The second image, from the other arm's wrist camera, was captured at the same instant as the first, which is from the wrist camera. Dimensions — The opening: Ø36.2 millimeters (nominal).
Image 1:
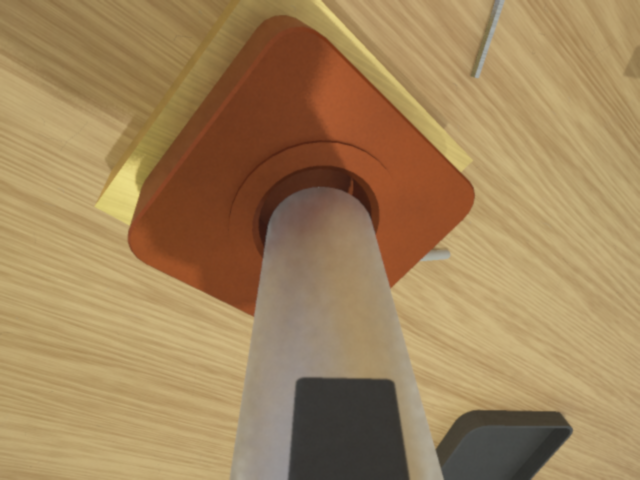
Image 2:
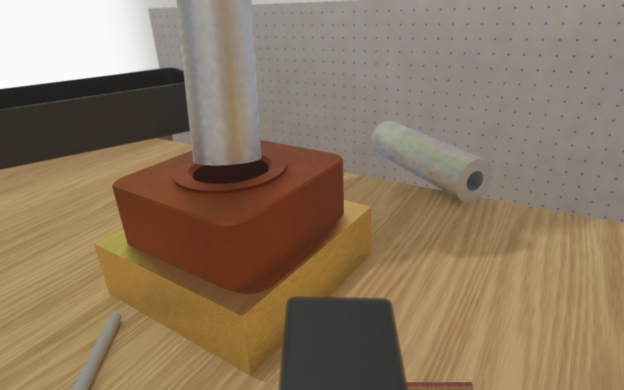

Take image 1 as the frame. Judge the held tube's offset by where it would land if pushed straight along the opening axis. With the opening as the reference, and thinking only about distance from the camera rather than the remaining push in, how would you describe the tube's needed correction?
Closer to the camera

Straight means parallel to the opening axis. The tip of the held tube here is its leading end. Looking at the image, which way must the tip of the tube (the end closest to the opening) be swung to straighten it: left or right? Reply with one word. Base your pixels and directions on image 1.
left

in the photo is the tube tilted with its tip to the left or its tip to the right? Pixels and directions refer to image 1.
right

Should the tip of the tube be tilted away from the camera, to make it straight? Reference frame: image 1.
No

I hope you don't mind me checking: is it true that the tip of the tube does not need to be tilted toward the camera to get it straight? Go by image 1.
No

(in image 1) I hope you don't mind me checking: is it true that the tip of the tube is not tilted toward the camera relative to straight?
Yes
